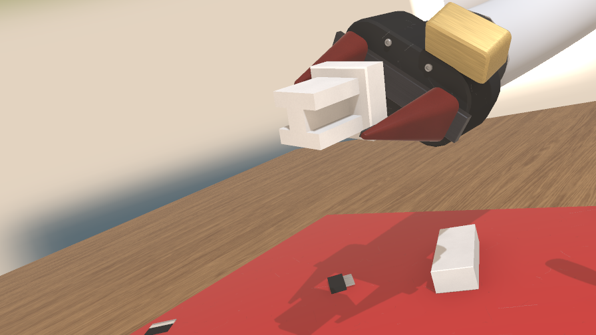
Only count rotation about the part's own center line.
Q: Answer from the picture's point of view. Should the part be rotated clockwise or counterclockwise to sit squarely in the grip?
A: Clockwise

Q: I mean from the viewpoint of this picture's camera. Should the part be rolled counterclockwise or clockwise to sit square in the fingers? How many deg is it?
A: Clockwise, 30 degrees
